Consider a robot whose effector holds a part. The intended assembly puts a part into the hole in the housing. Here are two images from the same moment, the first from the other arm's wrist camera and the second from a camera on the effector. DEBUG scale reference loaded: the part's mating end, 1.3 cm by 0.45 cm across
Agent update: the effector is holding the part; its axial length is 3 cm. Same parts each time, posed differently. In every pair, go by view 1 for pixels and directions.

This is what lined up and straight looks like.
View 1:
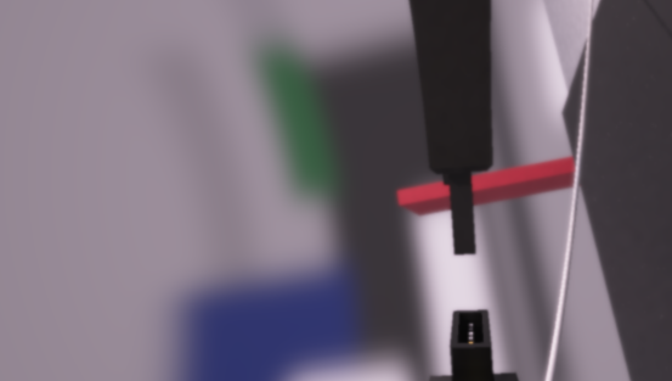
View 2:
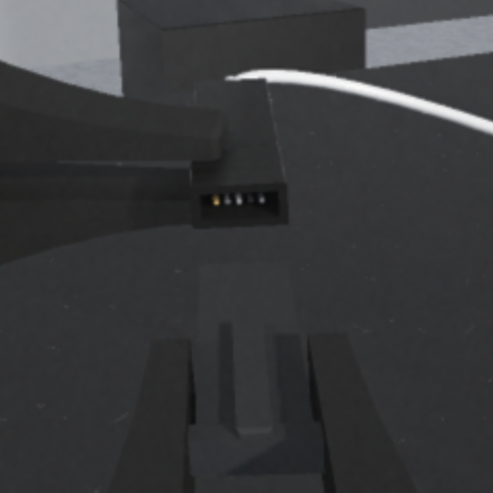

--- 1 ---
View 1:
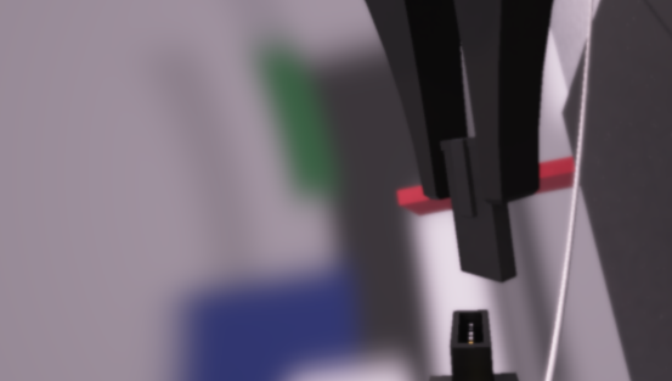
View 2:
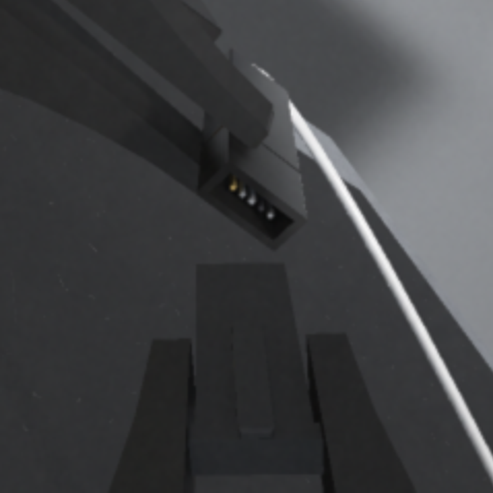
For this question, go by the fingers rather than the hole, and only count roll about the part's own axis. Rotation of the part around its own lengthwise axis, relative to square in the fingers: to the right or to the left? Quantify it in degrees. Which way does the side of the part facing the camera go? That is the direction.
Left, 2.9 degrees

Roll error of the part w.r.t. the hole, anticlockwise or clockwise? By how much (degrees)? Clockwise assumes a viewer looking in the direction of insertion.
Anticlockwise, 40.8 degrees

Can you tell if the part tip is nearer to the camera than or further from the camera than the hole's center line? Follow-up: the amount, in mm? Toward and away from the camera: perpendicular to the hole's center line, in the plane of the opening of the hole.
Further, 1.1 mm

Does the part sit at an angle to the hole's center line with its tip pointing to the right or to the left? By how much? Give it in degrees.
Right, 4.0 degrees

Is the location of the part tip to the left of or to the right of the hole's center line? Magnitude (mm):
Right, 4.3 mm

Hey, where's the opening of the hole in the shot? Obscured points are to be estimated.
(470, 326)

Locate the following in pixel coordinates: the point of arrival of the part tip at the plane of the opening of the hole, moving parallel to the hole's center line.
(490, 323)

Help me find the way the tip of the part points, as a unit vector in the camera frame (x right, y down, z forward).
[0.14, 0.99, 0.07]

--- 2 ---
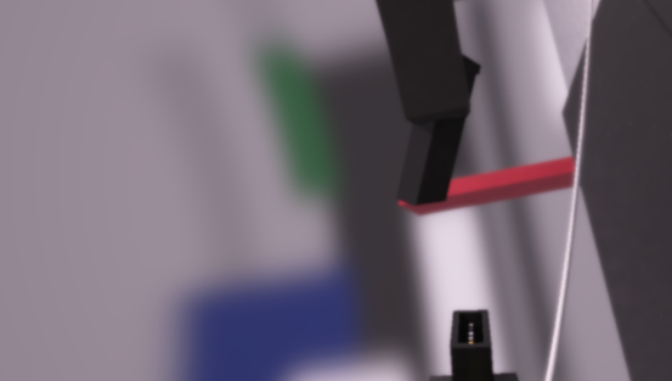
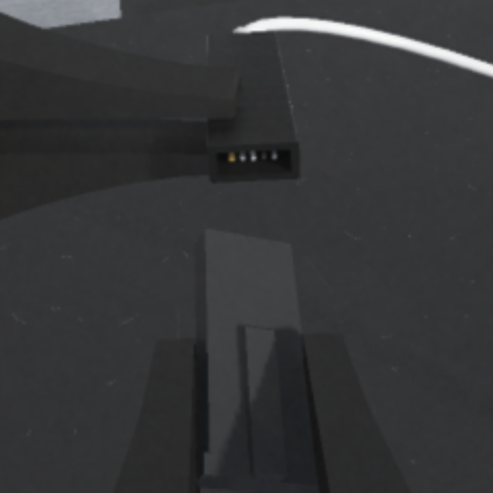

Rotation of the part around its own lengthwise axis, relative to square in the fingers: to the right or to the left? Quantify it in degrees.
Left, 23.4 degrees

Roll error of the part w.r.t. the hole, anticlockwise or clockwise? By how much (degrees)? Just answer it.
Clockwise, 23.5 degrees

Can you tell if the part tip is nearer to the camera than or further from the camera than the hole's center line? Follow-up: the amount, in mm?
Nearer, 2.4 mm

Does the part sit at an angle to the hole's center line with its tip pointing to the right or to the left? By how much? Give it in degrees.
Left, 17.1 degrees

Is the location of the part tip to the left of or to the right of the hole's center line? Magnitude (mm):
Left, 8.3 mm

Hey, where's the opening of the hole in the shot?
(470, 326)

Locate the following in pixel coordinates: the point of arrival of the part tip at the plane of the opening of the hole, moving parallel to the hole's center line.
(432, 334)

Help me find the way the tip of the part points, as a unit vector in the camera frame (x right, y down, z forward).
[-0.23, 0.97, 0.12]

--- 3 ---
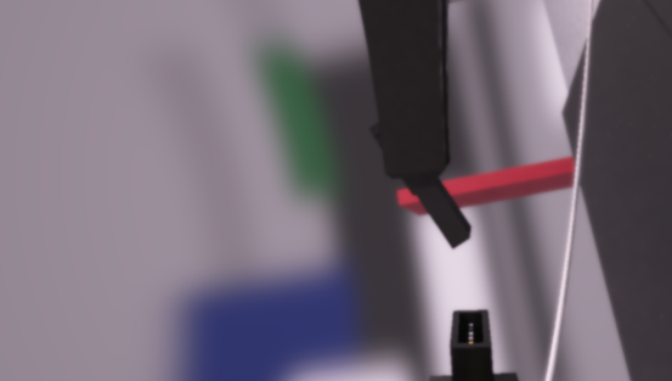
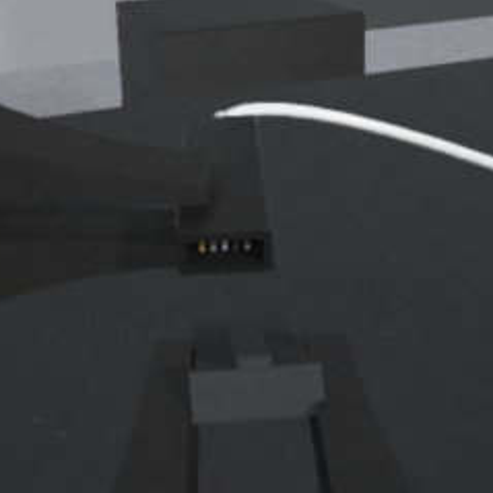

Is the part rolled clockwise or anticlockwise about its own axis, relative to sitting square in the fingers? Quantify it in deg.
Anticlockwise, 1.1 degrees

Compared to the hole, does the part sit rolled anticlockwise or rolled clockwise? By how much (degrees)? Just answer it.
Clockwise, 0.1 degrees

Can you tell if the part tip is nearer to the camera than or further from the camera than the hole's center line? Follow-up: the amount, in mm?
Further, 1.6 mm

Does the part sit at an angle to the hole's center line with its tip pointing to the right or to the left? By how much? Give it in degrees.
Right, 30.4 degrees

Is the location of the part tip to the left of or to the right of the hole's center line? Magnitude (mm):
Left, 0.3 mm

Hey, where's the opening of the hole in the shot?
(470, 326)

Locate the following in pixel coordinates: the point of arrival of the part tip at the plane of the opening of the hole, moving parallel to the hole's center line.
(468, 323)

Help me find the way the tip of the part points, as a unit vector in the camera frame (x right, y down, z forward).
[0.56, 0.83, -0.04]

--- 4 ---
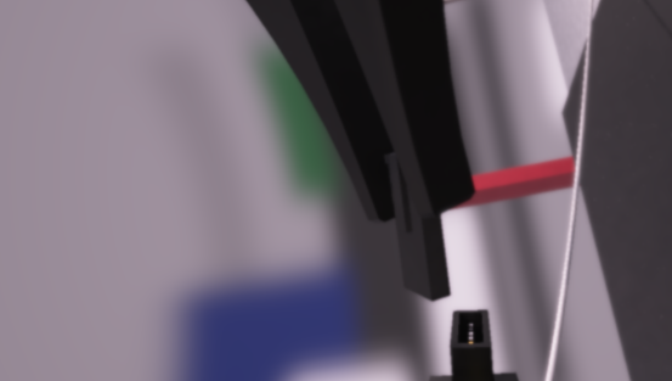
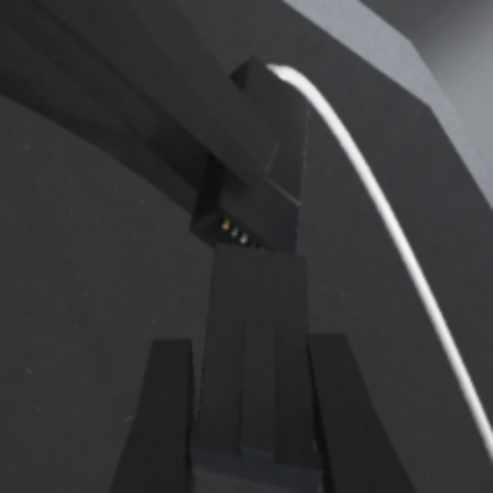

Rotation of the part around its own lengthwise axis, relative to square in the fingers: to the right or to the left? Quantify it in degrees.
Left, 10.1 degrees

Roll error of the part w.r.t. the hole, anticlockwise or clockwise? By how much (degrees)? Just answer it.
Anticlockwise, 34.0 degrees

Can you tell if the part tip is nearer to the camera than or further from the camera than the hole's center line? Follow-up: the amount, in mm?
Nearer, 2.0 mm

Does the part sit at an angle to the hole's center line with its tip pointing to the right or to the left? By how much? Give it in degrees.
Right, 3.3 degrees

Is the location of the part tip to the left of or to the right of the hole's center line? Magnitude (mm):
Left, 8.8 mm

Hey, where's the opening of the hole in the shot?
(470, 326)

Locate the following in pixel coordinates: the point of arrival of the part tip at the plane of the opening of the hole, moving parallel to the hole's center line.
(429, 333)

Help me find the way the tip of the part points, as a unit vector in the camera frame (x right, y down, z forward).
[0.13, 0.99, 0.02]

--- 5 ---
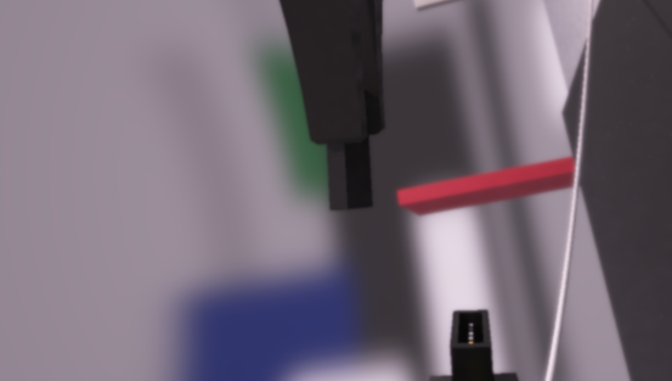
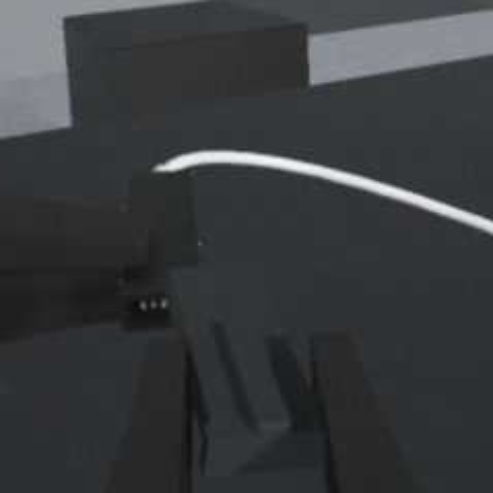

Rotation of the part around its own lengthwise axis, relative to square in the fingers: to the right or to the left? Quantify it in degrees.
Left, 11.3 degrees

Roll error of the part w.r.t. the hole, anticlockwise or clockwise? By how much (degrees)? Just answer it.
Clockwise, 11.3 degrees

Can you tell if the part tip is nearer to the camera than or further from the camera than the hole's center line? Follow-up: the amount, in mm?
Further, 13.3 mm

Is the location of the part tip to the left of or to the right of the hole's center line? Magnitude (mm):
Left, 24.4 mm

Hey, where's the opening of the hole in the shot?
(470, 326)

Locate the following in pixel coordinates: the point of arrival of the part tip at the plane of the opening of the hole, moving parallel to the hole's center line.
(361, 312)

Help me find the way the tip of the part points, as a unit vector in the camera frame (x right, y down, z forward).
[0.06, 1.00, -0.06]
